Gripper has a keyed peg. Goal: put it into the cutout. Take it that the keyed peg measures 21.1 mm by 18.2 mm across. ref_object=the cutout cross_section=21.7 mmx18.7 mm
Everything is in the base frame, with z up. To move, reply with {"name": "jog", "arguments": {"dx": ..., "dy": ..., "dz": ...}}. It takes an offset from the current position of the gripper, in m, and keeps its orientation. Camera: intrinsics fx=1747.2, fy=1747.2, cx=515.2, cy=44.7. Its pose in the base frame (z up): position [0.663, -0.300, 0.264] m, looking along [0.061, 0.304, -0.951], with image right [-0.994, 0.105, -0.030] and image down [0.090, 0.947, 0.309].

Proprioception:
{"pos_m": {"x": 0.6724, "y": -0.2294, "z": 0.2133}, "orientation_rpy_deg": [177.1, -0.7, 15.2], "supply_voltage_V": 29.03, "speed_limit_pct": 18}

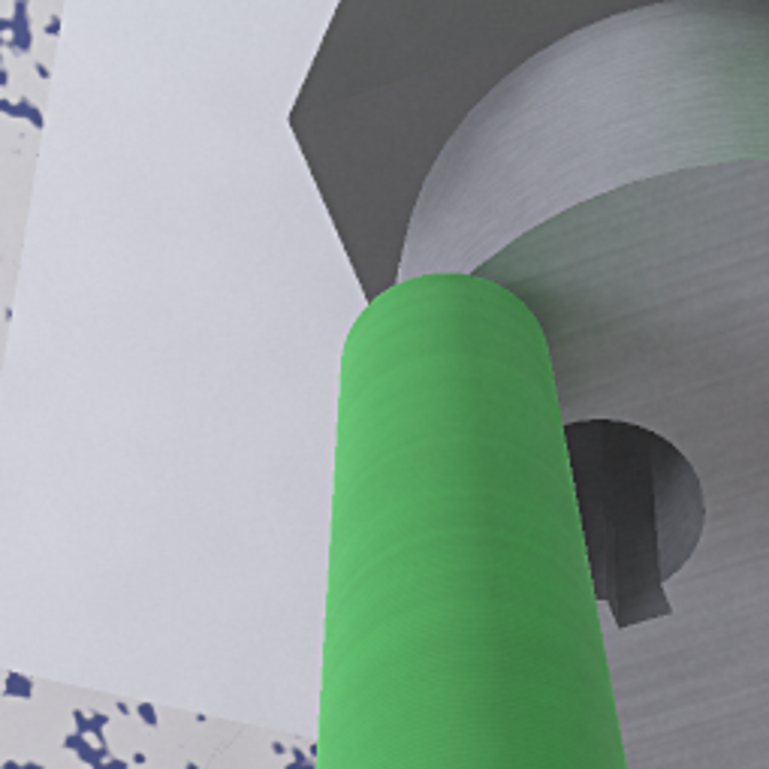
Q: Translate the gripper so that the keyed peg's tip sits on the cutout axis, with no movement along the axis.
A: {"name": "jog", "arguments": {"dx": -0.0121, "dy": 0.0160, "dz": 0.0000}}
